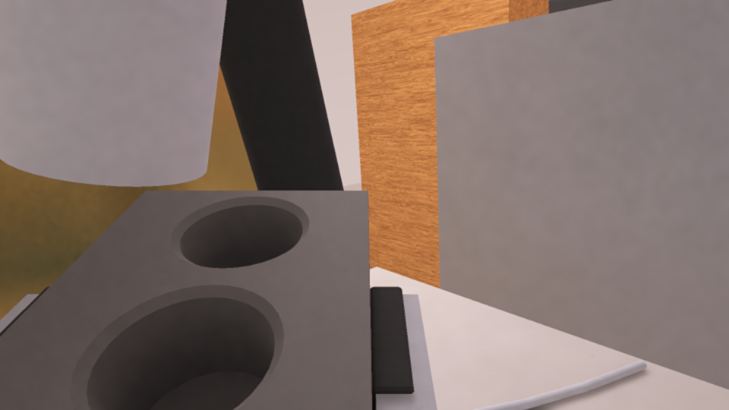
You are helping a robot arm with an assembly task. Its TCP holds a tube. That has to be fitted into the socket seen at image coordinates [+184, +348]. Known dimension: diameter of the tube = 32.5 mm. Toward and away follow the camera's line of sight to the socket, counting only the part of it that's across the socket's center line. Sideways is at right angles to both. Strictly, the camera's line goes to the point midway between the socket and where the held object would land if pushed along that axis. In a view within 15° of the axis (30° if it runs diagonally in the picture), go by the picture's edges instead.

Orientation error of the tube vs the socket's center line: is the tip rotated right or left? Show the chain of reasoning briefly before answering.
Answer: Tip at (113, 157)
20 mm back along its center line: (119, 44)
If it were straight, that would be at (78, 42)
The difference has a component of 39.9 px right
At about 6.88 px/mm, that's 39.9 / 6.88 = 5.8 mm
Its rear end leans asin(5.8 / 20) = 17° that way, so its tip points left
Answer: Left
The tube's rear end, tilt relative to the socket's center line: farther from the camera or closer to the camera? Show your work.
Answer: If it were straight, the tube would be seen about 71° from end-on
It's seen about 75° from end-on
Its rear end leans 75 - 71 = 4° farther from the camera, so its tip points closer to the camera
Answer: Farther
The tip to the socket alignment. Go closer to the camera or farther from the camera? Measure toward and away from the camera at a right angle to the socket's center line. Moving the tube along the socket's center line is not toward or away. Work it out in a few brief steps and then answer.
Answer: Tip at (113, 157), socket at (184, 348)
Gap along the axis ≈ 33.3 mm
Pushed straight in, it lands at (156, 297)
Its miss has a component of 57.0 px farther from the camera
Scale that way ≈ 3.1 px/mm
Offset = 57.0 / 3.1 = 18.4 mm
Answer: Closer
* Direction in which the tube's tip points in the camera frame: [-0.22, 0.93, 0.28]
